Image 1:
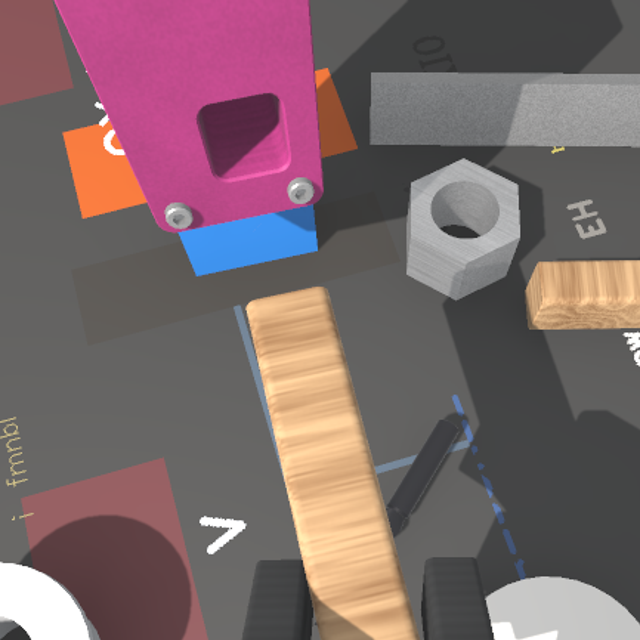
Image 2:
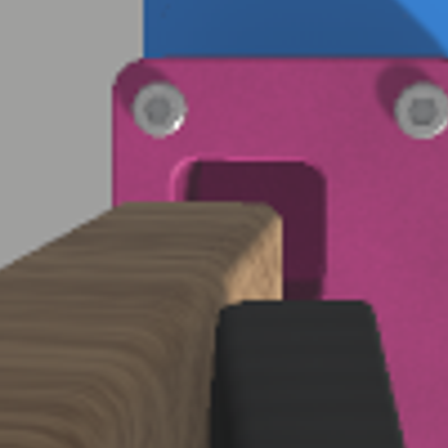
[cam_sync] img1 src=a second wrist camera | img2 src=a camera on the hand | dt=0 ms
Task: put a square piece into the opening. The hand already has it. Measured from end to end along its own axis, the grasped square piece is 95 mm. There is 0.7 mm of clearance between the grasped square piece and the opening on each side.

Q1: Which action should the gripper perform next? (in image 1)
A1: It's lined up and straight, so push it straight in.
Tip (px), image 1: (290, 317)
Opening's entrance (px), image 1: (246, 141)
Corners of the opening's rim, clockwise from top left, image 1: (195, 109), (280, 93), (290, 168), (217, 182)
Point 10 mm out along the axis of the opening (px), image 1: (256, 180)
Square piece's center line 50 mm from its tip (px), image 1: (353, 575)
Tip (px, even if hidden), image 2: (194, 287)
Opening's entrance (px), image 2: (246, 234)
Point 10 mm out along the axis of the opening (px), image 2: (236, 245)
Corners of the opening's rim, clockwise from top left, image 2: (173, 159), (323, 161), (320, 310), (172, 305)
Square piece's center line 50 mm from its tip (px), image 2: (78, 412)
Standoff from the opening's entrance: 41.4 mm
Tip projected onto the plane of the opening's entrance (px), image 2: (244, 233)
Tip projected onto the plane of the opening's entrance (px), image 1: (247, 141)
